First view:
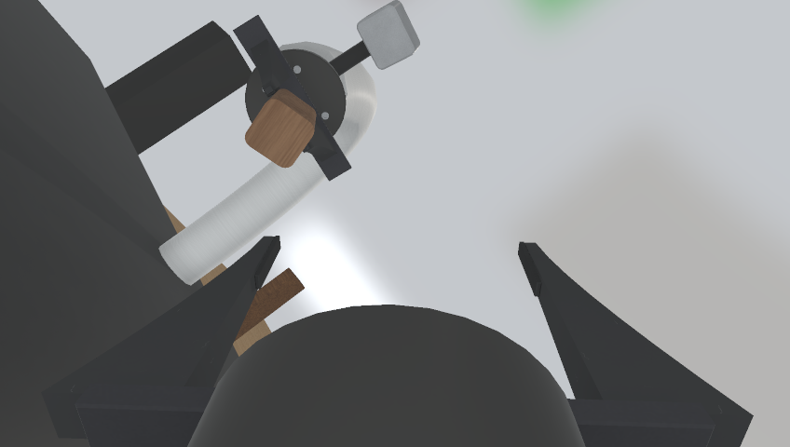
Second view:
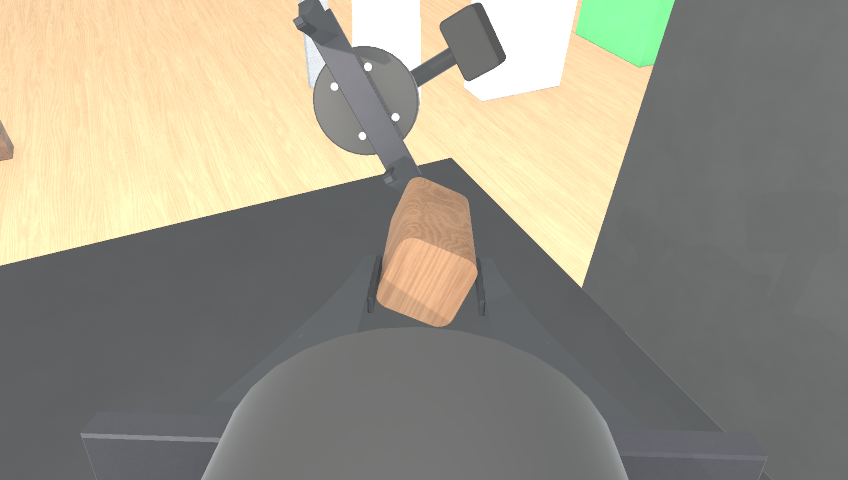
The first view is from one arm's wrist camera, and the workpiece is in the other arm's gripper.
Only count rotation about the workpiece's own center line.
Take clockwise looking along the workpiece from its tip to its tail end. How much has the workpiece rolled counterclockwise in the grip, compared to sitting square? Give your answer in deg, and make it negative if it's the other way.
23
